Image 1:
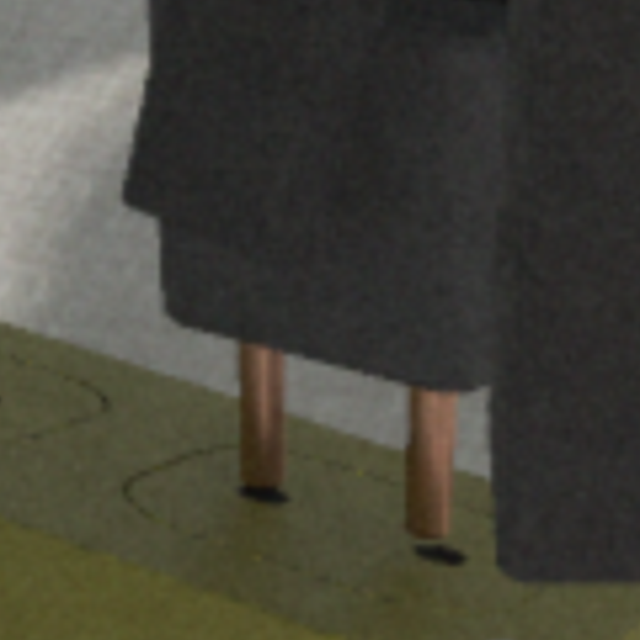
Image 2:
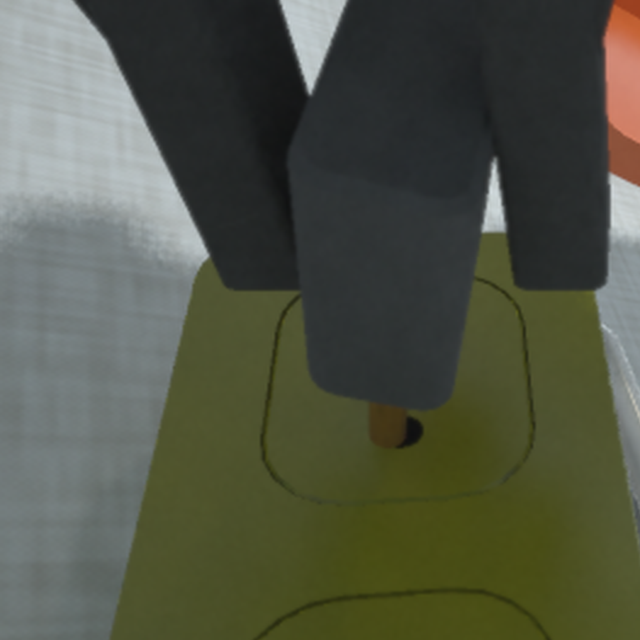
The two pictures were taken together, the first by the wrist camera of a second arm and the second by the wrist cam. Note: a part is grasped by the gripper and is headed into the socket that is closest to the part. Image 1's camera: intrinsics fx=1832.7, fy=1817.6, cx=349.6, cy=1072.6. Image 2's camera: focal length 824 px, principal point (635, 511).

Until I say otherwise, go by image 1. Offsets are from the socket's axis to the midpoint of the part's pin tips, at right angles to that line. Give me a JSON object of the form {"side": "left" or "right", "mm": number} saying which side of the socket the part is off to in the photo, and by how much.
{"side": "left", "mm": 1.0}
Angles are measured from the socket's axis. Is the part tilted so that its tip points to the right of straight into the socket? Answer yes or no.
yes
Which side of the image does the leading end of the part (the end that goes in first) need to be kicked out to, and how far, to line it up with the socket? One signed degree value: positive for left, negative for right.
9.2°
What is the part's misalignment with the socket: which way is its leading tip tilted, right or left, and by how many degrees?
Right, 9.2 degrees
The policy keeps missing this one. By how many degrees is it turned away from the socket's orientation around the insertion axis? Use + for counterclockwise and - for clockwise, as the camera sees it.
-9.1°
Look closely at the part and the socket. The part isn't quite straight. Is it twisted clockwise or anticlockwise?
clockwise
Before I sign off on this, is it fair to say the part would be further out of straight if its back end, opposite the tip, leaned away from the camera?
No
